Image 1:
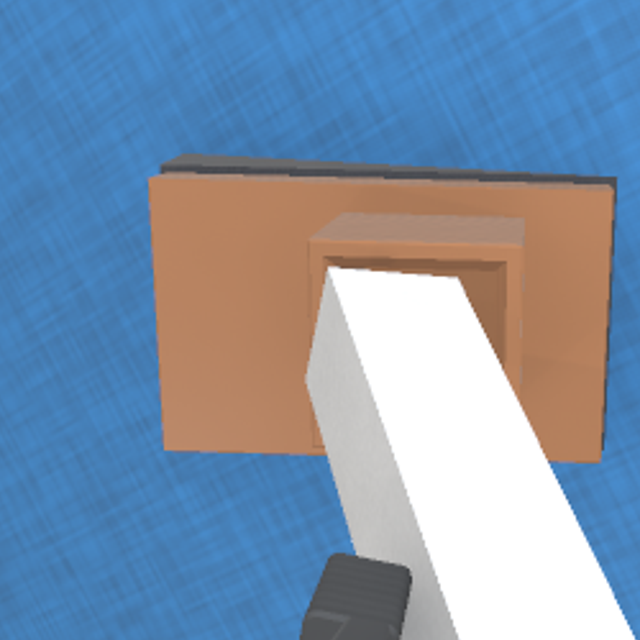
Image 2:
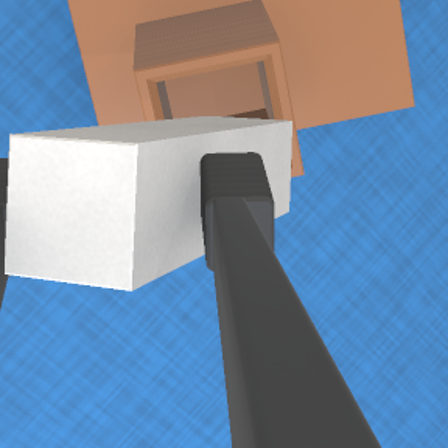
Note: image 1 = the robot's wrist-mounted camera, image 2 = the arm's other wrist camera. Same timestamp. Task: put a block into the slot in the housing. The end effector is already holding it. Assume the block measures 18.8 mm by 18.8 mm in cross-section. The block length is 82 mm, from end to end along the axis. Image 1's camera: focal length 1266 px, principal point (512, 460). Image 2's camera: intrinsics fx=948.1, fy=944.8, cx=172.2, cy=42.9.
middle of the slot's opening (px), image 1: (414, 349)
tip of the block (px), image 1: (380, 328)
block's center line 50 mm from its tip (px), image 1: (472, 567)
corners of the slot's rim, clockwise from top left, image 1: (335, 268), (494, 272), (491, 426), (337, 422)
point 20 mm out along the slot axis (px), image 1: (402, 379)
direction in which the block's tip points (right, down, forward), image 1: [-0.29, -0.63, 0.72]
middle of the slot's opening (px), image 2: (220, 124)
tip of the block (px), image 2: (247, 162)
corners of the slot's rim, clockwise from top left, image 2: (156, 85), (264, 63), (283, 162), (178, 183)
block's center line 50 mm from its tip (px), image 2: (158, 186)
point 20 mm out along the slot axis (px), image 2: (227, 160)
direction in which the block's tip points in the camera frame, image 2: [0.36, 0.04, 0.93]
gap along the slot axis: 11.1 mm
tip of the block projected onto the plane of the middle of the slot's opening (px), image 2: (242, 142)
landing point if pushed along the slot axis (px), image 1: (388, 314)
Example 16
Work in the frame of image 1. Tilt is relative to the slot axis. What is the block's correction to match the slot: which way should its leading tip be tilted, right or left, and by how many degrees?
Right, 17 degrees
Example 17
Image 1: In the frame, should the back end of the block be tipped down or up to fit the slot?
up
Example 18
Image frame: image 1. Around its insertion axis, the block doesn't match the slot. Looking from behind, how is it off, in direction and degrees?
Clockwise by 11°
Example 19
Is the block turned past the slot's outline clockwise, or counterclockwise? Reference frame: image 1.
clockwise
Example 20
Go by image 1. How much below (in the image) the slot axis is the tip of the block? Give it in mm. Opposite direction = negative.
-5.4
